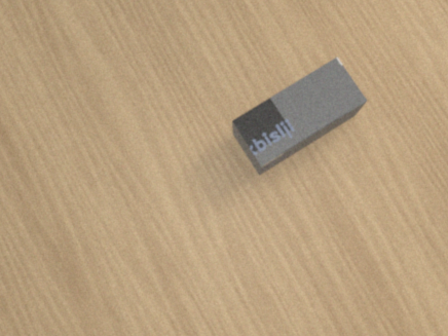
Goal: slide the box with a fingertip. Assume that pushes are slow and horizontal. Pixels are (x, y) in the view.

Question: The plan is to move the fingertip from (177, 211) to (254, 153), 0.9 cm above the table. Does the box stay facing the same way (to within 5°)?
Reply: Yes
